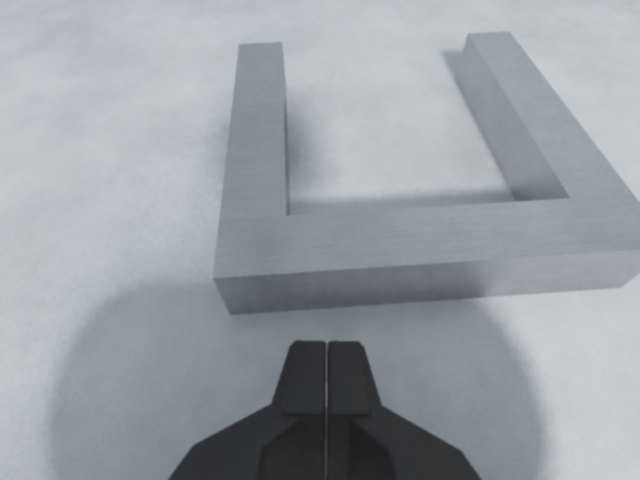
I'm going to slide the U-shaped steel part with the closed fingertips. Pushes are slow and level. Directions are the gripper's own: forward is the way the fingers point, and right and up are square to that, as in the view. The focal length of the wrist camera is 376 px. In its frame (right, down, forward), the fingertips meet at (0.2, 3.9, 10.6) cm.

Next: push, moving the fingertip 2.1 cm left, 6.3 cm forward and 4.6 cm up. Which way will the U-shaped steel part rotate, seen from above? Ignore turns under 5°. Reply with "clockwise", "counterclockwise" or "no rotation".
clockwise
